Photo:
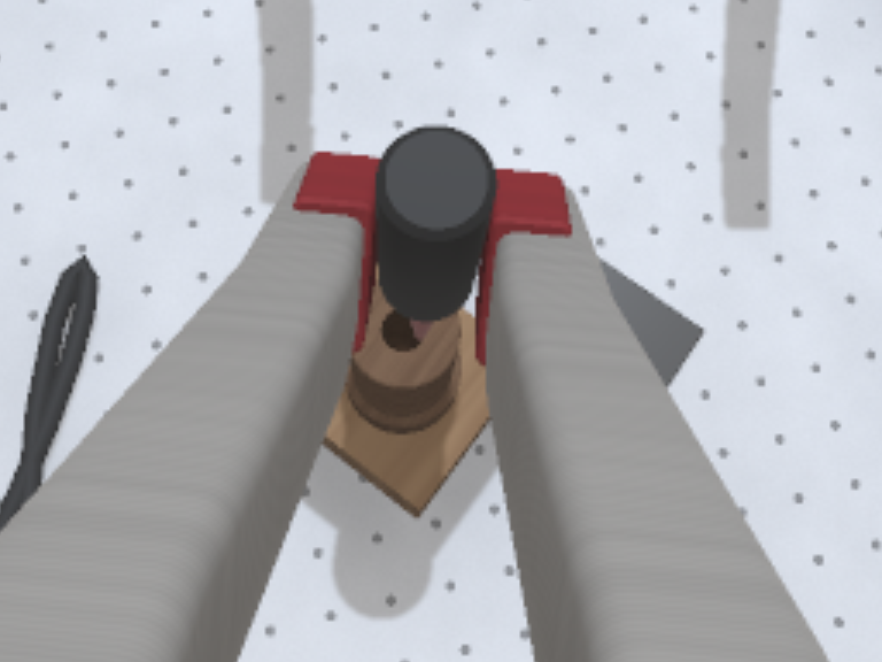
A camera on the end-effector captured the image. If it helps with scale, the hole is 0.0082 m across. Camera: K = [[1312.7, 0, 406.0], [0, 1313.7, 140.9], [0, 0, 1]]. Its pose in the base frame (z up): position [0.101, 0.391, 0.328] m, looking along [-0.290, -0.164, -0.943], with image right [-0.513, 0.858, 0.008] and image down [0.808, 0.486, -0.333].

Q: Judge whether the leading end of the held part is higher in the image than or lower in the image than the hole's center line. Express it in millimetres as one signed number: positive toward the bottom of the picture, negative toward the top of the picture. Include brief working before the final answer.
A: Tip at (420, 335), hole at (403, 330)
Gap along the axis ≈ 38.2 mm
Pushed straight in, it lands at (416, 375)
Its miss has a component of 45.6 px toward the bottom of the picture
Scale that way ≈ 5.38 px/mm
Offset = 45.6 / 5.38 = 8.5 mm
=> 8.5
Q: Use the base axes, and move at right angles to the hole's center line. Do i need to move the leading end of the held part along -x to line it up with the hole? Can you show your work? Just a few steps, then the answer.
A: Move right ≈ -2.4 mm, along [-0.51, 0.86, 0.00]
Move toward the bottom of the picture ≈ -8.5 mm, along [0.86, 0.51, 0.00]
x: -2.4 × -0.51 + -8.5 × 0.86 = -6.1 mm
=> yes
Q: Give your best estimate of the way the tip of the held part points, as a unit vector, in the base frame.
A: [0.01, 0.00, -1.00]
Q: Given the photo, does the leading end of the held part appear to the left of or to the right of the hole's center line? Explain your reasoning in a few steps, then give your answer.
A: Tip at (420, 335), hole at (403, 330)
Gap along the axis ≈ 38.2 mm
Pushed straight in, it lands at (416, 375)
Its miss has a component of 13.0 px right
Scale that way ≈ 5.39 px/mm
Offset = 13.0 / 5.39 = 2.4 mm
=> right
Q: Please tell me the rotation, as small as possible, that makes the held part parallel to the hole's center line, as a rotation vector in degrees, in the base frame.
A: [0, 0, 0]
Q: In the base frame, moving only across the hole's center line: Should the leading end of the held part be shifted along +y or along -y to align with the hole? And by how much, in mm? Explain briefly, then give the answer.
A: Move right ≈ -2.4 mm, along [-0.51, 0.86, 0.00]
Move toward the bottom of the picture ≈ -8.5 mm, along [0.86, 0.51, 0.00]
y: -2.4 × 0.86 + -8.5 × 0.51 = -6.4 mm
=> -y, 6.4 mm
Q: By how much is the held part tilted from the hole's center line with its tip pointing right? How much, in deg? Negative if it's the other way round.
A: 0
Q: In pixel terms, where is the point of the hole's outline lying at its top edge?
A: (403, 308)
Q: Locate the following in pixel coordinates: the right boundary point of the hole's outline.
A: (425, 330)
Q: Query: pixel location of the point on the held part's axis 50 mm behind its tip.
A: (428, 252)
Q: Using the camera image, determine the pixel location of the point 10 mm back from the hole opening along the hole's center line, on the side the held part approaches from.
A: (403, 319)
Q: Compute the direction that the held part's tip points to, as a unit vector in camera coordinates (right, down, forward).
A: [-0.01, 0.34, 0.94]
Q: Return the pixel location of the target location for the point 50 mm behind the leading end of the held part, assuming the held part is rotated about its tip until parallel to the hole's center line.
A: (427, 255)
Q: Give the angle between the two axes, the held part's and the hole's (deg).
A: 0 degrees
